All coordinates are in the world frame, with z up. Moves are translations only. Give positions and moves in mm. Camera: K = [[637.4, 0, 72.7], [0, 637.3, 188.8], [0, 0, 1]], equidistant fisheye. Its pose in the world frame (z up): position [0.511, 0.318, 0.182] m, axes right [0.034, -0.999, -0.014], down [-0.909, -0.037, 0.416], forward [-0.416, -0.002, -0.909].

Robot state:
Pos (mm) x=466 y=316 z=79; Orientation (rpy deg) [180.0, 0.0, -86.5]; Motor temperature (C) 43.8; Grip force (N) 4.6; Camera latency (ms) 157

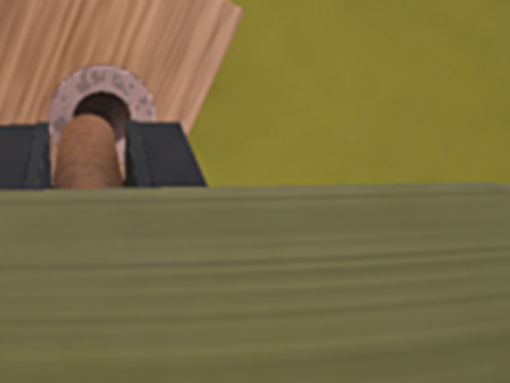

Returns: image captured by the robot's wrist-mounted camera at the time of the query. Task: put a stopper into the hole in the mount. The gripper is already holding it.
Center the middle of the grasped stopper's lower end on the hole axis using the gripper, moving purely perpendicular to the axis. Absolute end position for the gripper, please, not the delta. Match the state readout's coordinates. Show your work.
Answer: Now at x=466 y=316 z=79
Move by x=2 y=-3 z=0
x: 466 + 2 = 468
y: 316 - 3 = 313
z: 79 + 0 = 79
=> x=468 y=313 z=79
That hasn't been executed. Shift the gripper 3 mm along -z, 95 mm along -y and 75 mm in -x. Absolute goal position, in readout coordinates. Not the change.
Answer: x=391 y=221 z=76
